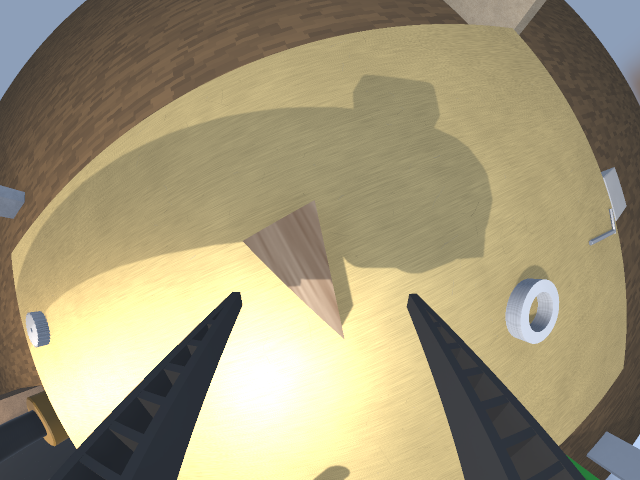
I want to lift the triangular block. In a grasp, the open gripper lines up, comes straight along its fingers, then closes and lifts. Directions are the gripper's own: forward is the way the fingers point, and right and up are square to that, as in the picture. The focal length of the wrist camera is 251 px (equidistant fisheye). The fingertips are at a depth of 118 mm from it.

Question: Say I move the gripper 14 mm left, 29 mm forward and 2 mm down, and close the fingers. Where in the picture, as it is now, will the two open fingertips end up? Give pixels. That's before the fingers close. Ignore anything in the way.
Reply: (234, 274) and (371, 276)

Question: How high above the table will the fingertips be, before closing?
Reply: 14 mm

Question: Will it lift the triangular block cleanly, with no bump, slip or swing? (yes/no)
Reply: yes

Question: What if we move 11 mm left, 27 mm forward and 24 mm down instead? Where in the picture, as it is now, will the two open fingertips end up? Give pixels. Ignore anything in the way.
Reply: (242, 305) and (372, 308)

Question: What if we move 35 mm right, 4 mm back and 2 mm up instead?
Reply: (311, 302) and (471, 297)

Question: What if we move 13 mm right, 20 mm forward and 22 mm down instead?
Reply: (277, 312) and (412, 311)

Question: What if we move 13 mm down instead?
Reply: (245, 319) and (403, 320)

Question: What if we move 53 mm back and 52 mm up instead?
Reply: (152, 236) and (497, 239)
